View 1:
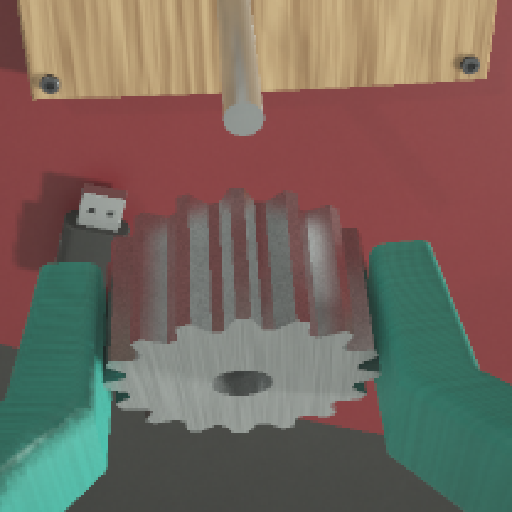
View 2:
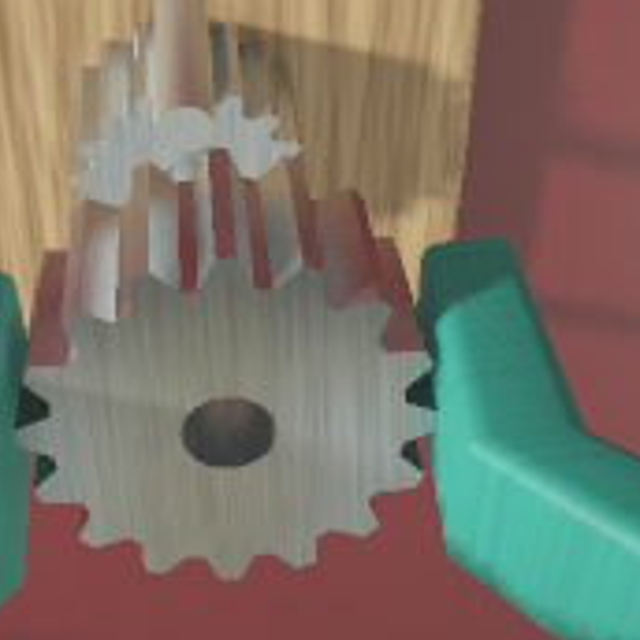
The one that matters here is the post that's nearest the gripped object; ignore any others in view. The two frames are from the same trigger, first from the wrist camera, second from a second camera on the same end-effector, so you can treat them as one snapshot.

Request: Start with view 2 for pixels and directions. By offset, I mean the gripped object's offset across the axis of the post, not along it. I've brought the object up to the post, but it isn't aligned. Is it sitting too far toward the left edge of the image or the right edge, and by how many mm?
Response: The right edge, 2.8 mm
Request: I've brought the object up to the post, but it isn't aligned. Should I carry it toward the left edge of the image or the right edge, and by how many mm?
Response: The left edge, 2.8 mm
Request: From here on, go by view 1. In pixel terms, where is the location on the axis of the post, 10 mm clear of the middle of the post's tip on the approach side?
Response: [246, 154]
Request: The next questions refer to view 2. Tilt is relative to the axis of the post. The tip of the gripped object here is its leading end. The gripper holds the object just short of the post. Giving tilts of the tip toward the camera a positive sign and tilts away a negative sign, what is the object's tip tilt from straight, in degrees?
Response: -14°
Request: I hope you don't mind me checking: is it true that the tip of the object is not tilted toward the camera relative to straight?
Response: Yes
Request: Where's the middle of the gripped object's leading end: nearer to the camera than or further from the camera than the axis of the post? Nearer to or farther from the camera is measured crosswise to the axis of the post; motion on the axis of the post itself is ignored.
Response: nearer
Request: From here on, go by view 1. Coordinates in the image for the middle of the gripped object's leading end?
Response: [236, 263]
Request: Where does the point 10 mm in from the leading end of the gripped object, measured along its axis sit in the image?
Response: [239, 322]
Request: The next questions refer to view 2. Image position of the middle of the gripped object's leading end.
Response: [220, 312]
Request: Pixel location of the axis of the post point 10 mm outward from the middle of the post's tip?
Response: [187, 186]
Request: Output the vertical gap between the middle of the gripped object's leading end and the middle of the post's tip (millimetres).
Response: 32.3 mm
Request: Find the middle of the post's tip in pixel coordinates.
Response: [185, 129]
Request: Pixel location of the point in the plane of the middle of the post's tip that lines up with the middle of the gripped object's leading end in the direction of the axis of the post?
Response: [208, 110]
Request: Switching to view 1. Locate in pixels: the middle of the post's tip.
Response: [243, 119]
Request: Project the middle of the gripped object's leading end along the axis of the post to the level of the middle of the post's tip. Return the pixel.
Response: [228, 133]
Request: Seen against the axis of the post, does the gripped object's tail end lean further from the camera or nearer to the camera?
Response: further
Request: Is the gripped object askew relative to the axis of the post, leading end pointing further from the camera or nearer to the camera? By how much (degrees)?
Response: nearer, 14 deg
